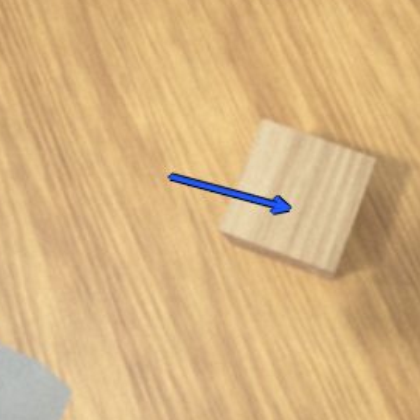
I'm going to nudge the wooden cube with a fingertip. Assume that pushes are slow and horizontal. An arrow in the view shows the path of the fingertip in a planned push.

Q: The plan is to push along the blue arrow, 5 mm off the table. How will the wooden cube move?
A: It slides along with almost no turn.
